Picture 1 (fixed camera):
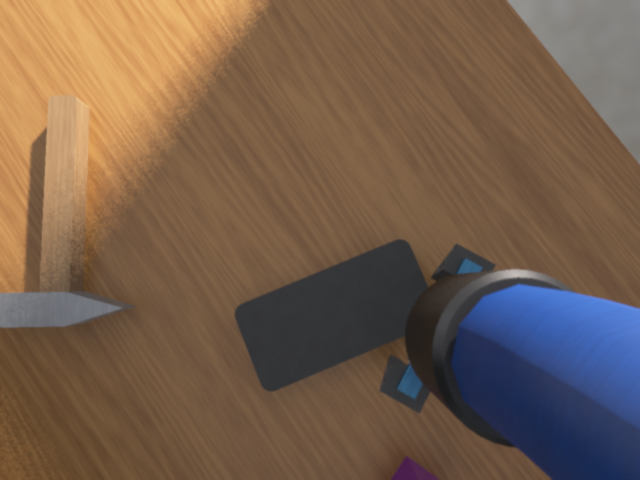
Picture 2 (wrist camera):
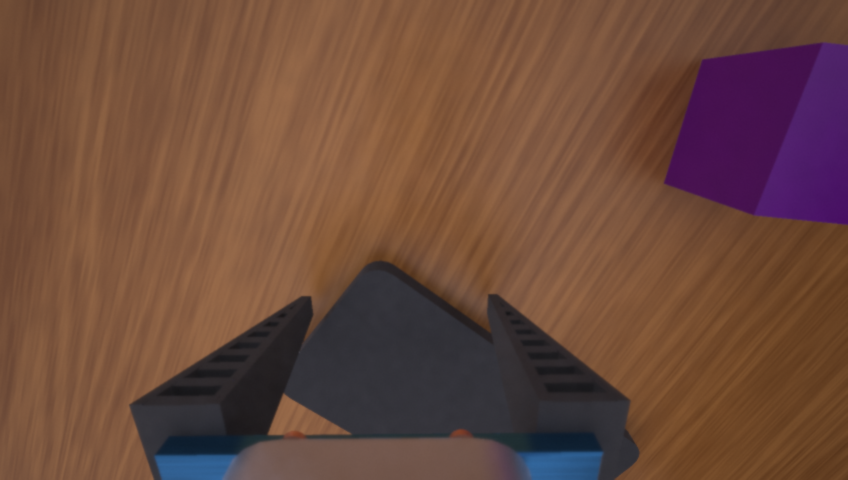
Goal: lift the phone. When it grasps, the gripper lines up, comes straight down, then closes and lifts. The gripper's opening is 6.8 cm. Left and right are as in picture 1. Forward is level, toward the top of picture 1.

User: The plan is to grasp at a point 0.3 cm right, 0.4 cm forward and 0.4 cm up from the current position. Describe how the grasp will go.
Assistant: The fingers miss it, and close on air.
